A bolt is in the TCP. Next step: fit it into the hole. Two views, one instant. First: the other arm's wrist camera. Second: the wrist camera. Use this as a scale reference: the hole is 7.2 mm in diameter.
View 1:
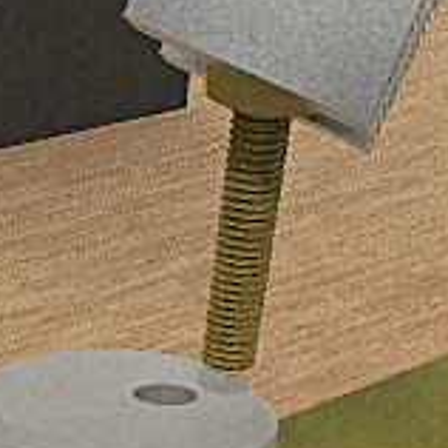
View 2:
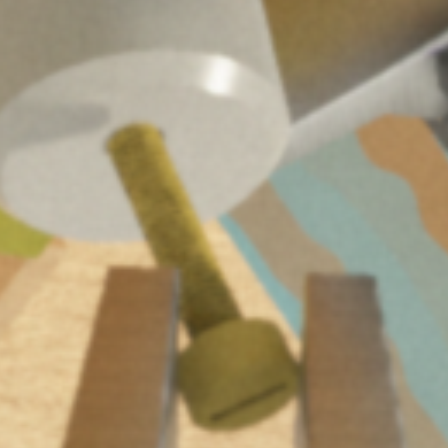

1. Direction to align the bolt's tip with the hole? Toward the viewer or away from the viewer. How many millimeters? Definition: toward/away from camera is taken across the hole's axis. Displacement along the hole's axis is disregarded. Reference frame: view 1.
Away, 0.4 mm

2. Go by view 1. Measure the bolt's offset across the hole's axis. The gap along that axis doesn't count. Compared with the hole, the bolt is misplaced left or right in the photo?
Right

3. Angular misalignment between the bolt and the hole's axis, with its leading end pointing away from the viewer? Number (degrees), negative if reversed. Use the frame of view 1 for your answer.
11
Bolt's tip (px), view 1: (227, 362)
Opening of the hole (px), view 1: (165, 394)
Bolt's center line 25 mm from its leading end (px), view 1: (259, 131)
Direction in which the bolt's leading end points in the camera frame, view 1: [-0.09, 0.80, 0.59]
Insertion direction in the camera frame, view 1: [-0.04, 0.90, 0.43]
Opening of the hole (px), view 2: (133, 143)
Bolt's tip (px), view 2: (132, 140)
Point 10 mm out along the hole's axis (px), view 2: (148, 219)
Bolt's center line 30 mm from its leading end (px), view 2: (234, 369)
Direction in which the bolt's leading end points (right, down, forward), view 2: [-0.36, -0.79, 0.49]
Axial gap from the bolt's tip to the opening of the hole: 4.1 mm
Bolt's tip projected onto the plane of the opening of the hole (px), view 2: (126, 108)
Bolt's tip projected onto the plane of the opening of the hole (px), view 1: (225, 398)

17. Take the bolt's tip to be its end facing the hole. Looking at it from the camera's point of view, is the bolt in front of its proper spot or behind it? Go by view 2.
front

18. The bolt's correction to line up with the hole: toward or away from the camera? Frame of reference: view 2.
Away
